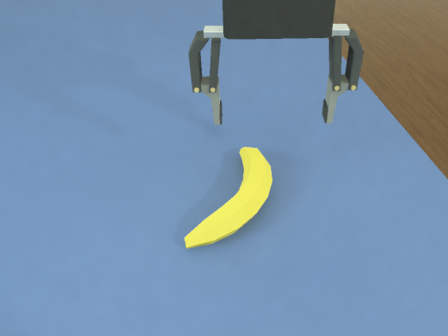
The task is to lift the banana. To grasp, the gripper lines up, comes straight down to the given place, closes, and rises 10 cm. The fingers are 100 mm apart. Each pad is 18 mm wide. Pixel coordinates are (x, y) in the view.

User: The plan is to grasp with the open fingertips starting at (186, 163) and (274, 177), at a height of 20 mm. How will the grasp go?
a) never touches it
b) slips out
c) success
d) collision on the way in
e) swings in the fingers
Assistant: b
